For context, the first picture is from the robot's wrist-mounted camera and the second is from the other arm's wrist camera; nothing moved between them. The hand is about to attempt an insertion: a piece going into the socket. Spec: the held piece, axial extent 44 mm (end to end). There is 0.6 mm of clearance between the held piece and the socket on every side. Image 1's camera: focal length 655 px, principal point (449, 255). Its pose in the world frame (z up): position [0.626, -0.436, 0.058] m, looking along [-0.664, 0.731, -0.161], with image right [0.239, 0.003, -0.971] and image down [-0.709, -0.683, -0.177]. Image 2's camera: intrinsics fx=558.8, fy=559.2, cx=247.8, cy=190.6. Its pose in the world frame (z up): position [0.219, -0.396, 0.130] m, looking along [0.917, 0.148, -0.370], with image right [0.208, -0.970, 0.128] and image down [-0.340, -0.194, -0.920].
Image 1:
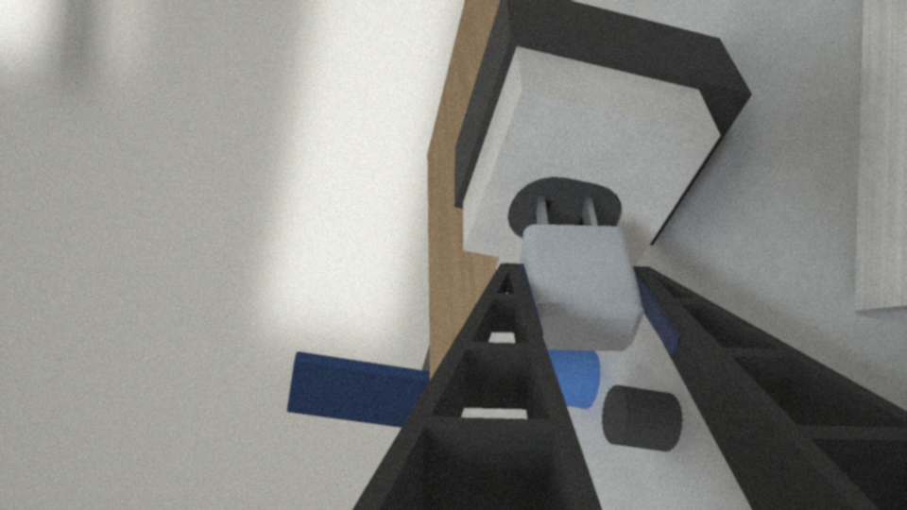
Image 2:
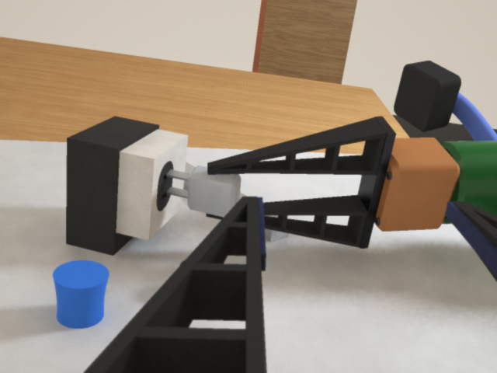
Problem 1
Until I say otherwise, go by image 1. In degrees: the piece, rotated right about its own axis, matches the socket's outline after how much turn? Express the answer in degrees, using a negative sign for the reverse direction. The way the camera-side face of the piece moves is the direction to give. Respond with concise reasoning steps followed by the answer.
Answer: Across its tip, its midline runs from (537, 203) to (589, 205)
Matched to the socket, that would run from (538, 199) to (587, 209)
So it's rolled about 12° left
Final answer: 12
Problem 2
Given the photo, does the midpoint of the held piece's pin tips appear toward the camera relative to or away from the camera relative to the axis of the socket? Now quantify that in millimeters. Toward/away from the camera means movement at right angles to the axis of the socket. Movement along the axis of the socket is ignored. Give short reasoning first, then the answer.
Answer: Image 1: tip at (563, 204), socket at (564, 215)
Image 2: tip at (168, 181), socket at (165, 186)
Let g be the gap along the axis, d the offset away from image 1's camera, and s the offset to the right in image 1
s ≈ 0.1 mm
In image 1 it looks -2.9 mm out along the axis: 0.68 g + 0.74 d = -2.9
In image 2 it looks 1.0 mm out along the axis: 0.95 g - 0.2 d + 0.25 s = 1.0
Solving: g = 0.2 mm, d = -4.1 mm
Final answer: Toward, 4.1 mm
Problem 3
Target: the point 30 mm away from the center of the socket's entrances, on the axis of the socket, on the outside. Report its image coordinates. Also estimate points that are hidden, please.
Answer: (578, 297)
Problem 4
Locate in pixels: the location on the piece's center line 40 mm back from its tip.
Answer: (582, 318)
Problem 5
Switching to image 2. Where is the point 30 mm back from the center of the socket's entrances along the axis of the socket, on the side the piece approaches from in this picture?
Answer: (212, 196)
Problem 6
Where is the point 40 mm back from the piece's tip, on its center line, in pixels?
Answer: (230, 195)
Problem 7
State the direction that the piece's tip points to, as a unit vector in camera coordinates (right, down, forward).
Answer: [-0.96, -0.21, 0.18]
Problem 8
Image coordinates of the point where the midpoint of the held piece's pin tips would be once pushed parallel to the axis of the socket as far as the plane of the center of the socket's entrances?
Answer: (167, 181)
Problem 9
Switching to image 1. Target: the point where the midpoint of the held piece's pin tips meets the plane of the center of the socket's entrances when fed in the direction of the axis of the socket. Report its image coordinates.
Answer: (563, 204)
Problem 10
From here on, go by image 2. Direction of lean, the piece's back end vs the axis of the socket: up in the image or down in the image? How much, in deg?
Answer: 0 deg
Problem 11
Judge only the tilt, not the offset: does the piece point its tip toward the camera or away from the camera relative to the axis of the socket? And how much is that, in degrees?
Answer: 0 deg
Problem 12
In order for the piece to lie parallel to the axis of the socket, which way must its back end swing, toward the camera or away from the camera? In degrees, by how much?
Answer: 0 deg
